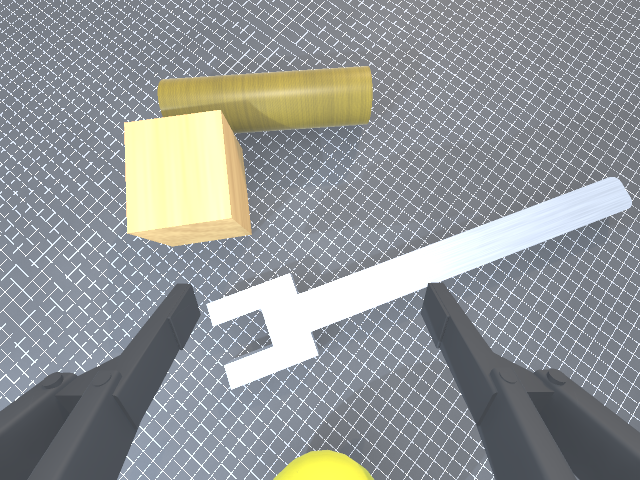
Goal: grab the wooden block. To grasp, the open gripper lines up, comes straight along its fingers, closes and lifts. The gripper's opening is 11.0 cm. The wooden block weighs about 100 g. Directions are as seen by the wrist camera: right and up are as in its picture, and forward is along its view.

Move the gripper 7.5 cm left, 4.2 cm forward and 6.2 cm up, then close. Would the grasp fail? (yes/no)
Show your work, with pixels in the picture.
Open fingertips: (109, 188) and (282, 187)
Their height above the table: 2.6 cm
Way in: clear.
The fingers overlap it by 3.4 cm from their tips.
Width at the pads: 6.0 cm
Once gripped, the pads press on it about 10° from head-on.
Weight: about 100 g
Center of mass: (194, 184)
The pads can hold that.
Answer: no

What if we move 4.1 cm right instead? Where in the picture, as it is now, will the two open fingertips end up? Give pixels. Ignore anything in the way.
(281, 299) and (508, 298)

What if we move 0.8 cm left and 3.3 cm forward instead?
(207, 287) and (389, 286)

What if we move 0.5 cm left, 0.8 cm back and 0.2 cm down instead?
(177, 306) and (419, 305)

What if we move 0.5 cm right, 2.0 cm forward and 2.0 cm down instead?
(222, 328) and (419, 327)

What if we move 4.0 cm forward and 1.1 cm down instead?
(225, 303) and (399, 302)

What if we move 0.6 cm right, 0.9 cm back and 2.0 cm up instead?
(200, 260) and (445, 259)
